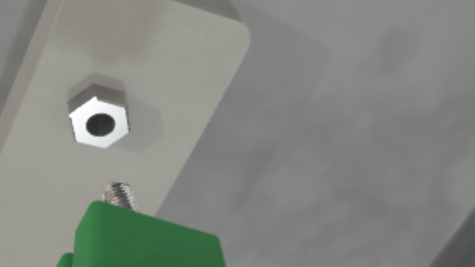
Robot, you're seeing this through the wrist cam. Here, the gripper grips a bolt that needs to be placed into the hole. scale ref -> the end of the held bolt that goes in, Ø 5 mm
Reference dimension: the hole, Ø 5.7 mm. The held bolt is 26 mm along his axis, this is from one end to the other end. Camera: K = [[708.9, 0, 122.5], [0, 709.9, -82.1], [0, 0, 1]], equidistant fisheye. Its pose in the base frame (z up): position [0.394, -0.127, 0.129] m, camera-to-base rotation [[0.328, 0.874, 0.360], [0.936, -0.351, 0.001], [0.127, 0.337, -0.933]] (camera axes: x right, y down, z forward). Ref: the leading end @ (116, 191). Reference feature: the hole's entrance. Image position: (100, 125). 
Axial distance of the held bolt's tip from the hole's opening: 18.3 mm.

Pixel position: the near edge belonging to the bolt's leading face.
(114, 180)
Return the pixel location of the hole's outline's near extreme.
(98, 113)
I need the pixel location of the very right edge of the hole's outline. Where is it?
(115, 122)
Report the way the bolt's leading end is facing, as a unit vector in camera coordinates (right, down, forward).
[-0.20, -0.34, 0.92]
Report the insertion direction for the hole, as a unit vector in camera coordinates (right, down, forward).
[-0.13, -0.34, 0.93]
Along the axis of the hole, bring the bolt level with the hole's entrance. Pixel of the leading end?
(105, 127)
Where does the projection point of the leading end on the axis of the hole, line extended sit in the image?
(111, 188)
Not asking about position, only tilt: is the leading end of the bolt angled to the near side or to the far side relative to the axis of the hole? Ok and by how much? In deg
near side, 1 degree
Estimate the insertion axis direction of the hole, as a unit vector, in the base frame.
[0.00, 0.00, -1.00]
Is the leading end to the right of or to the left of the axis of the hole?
right
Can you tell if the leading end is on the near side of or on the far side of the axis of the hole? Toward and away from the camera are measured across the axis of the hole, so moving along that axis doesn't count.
far side
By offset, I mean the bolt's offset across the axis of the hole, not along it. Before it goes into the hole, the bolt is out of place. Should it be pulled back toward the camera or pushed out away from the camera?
Pulled back
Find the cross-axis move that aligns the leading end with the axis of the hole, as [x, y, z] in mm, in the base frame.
[-1.0, -0.6, 0.0]
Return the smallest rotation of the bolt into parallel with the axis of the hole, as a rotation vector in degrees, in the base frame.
[4, -2, 0]
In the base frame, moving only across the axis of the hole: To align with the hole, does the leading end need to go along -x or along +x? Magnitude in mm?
-x, 1 mm
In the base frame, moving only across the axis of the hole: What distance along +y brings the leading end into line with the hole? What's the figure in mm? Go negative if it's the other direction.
-1
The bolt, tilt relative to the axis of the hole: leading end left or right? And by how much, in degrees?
left, 4 degrees
